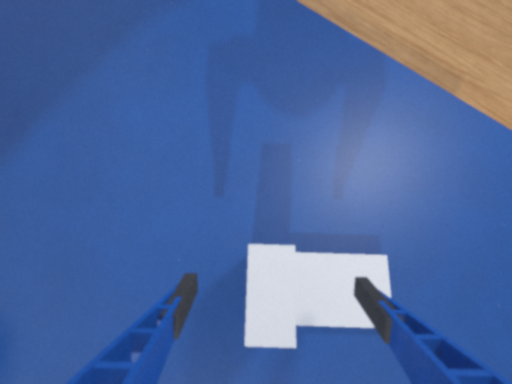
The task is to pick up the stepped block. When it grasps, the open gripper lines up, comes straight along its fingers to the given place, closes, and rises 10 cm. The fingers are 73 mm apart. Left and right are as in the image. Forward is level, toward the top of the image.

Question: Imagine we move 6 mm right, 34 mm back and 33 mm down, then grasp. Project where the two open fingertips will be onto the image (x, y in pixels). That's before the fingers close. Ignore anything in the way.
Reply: (217, 344) and (350, 346)

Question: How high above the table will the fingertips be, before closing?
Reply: 13 mm

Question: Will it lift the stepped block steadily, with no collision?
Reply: No.

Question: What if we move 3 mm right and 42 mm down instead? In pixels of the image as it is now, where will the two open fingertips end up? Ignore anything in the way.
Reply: (216, 279) and (334, 282)

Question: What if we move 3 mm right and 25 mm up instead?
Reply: (190, 286) and (384, 290)
